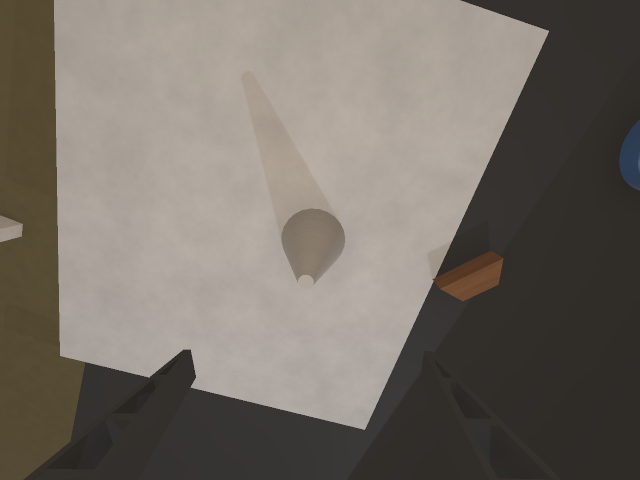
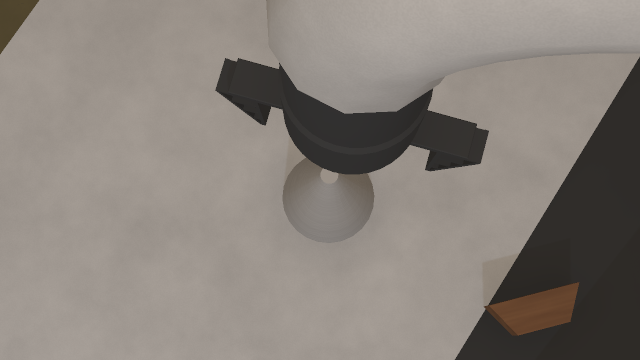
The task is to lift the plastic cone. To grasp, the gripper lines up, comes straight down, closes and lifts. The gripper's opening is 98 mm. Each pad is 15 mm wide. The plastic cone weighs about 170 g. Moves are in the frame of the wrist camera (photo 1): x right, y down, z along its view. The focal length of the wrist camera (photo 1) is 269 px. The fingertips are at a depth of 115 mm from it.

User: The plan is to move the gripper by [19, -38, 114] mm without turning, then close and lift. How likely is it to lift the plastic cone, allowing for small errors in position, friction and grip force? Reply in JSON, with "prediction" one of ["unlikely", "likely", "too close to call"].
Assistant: {"prediction": "too close to call"}

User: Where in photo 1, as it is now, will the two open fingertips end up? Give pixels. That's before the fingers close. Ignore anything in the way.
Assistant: [278, 258] and [393, 257]

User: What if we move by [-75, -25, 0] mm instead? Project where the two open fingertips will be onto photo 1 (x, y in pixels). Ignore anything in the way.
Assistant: [20, 305] and [244, 305]
